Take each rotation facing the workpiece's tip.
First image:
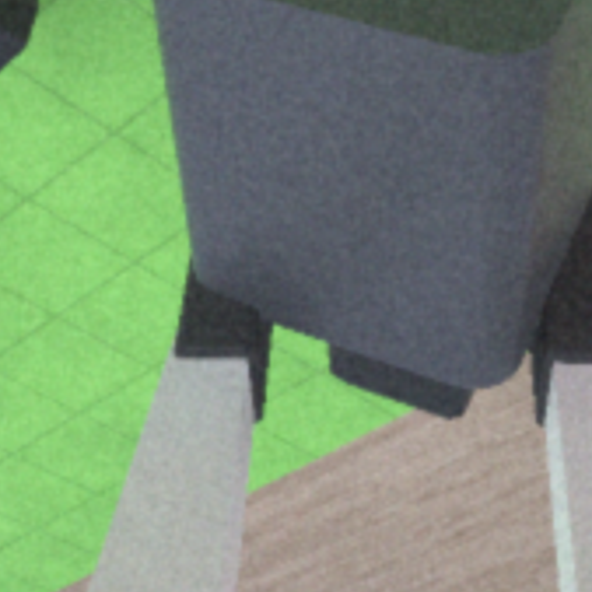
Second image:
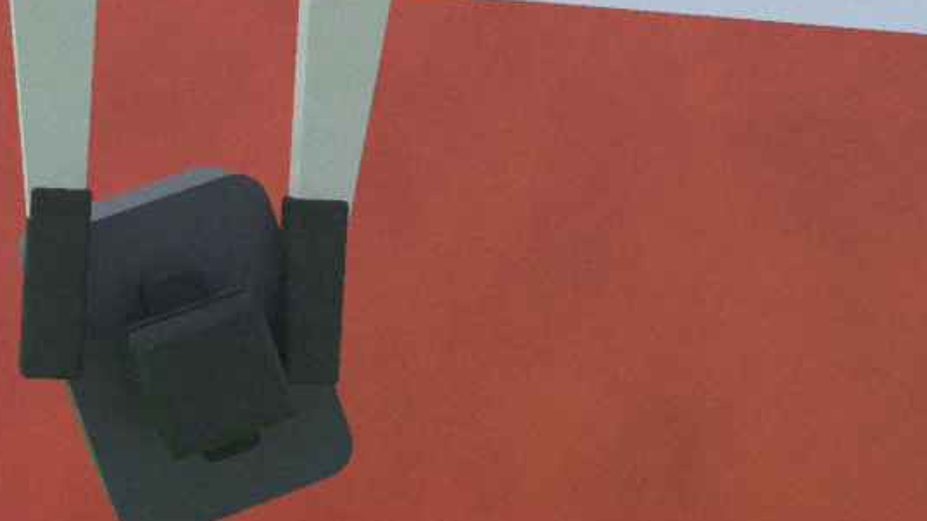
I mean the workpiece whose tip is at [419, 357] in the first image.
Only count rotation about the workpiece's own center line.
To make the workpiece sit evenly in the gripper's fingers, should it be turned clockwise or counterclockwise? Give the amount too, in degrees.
22° clockwise

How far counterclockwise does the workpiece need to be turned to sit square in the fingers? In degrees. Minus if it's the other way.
-22
